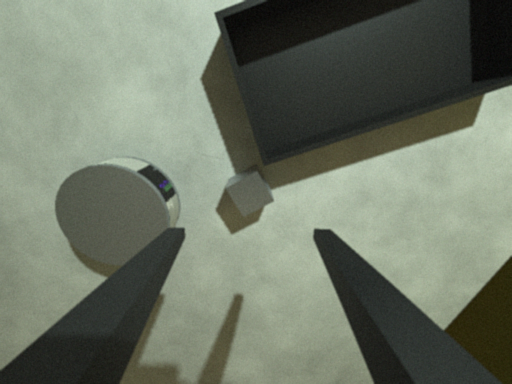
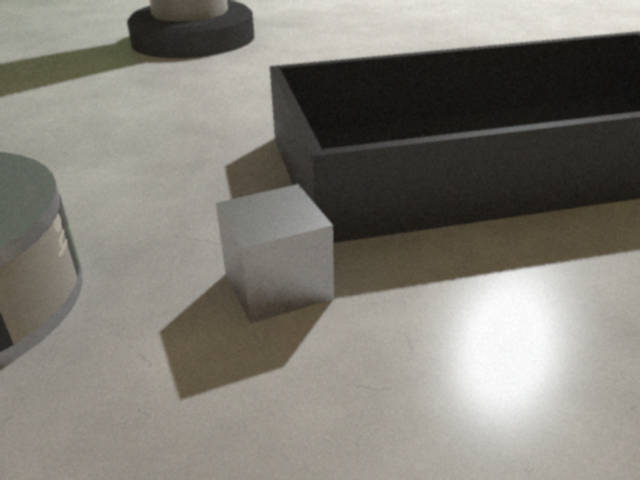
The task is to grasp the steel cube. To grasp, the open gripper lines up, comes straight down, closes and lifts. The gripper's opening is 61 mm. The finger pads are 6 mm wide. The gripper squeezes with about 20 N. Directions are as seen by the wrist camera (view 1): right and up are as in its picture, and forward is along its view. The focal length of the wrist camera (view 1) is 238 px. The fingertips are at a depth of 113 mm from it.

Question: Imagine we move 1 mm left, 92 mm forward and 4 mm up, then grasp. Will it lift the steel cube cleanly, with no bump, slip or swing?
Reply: No.
